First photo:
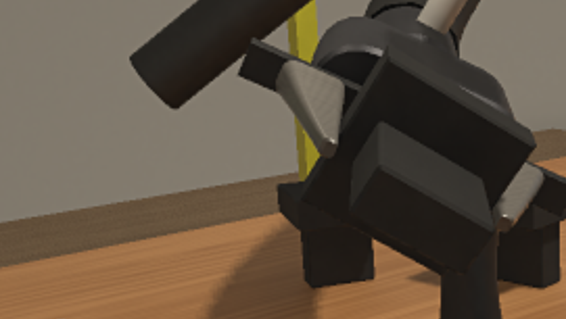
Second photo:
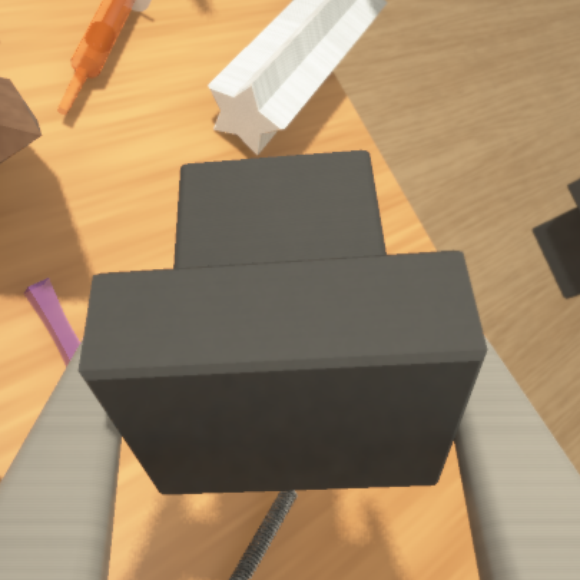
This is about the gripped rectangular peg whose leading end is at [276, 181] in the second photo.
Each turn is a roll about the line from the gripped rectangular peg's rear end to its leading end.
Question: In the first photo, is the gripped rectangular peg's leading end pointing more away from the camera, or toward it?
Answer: toward

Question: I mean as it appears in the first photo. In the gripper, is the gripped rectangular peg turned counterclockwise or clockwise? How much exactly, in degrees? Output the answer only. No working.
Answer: 6.5 deg clockwise

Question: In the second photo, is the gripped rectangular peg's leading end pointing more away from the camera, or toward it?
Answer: away

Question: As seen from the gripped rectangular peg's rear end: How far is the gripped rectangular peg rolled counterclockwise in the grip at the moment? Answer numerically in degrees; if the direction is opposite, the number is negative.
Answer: 6.5
